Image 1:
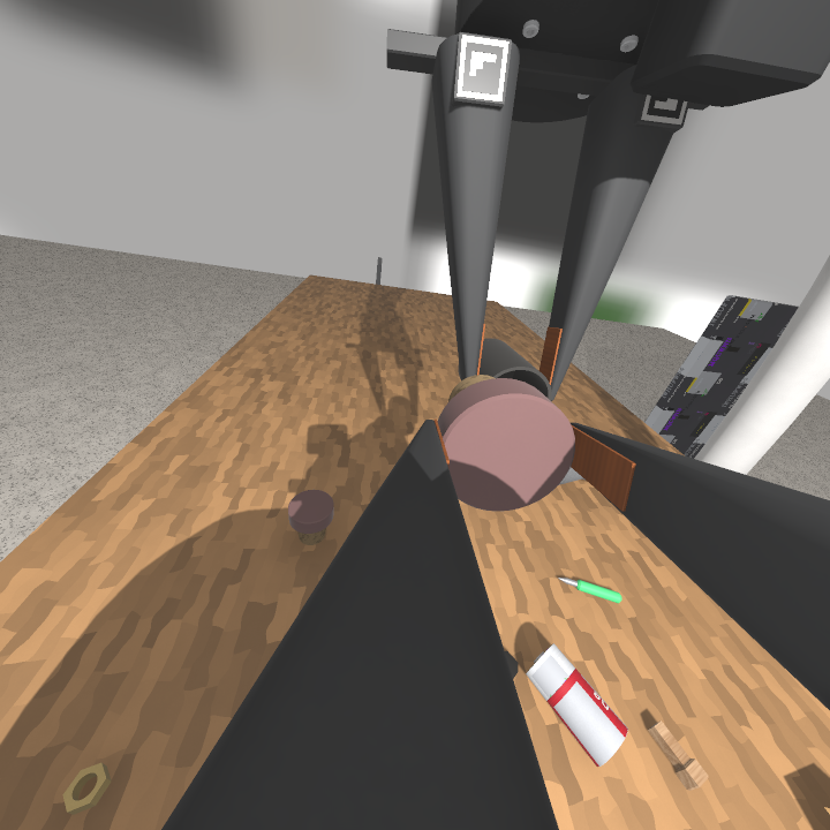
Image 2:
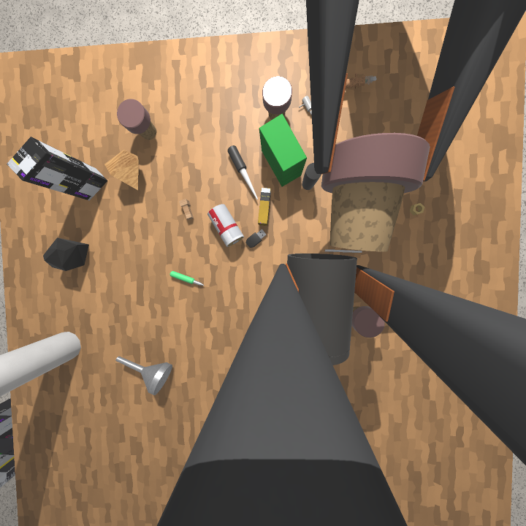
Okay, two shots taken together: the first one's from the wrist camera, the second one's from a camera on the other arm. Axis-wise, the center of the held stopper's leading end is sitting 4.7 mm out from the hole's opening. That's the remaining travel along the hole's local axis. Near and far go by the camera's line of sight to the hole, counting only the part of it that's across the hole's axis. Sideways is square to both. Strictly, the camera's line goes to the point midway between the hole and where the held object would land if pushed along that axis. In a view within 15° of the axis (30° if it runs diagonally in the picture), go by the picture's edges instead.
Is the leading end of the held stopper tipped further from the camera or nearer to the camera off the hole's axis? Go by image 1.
further

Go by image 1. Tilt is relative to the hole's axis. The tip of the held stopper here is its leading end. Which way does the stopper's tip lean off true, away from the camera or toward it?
Away

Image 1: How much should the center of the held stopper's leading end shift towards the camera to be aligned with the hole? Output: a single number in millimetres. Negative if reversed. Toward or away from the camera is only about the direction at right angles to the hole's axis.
-12.3

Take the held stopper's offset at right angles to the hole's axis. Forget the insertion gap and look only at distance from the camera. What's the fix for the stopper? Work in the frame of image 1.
Move it away from the camera.

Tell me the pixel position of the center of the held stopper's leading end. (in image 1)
[478, 404]

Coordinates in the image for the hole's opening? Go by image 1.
[514, 402]

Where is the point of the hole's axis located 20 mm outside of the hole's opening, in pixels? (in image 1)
[531, 423]

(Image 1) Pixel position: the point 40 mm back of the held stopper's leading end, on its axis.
[502, 450]

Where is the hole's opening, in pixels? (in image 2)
[320, 256]

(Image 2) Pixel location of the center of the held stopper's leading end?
[357, 247]

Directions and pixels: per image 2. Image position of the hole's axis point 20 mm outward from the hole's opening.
[323, 217]

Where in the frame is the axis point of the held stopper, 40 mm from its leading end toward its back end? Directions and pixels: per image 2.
[370, 165]

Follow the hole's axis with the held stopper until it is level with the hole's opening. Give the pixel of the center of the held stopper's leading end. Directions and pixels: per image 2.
[356, 256]

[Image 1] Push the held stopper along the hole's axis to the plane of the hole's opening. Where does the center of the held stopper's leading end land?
[475, 399]

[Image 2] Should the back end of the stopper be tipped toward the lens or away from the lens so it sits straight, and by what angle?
Away from the lens, 2°
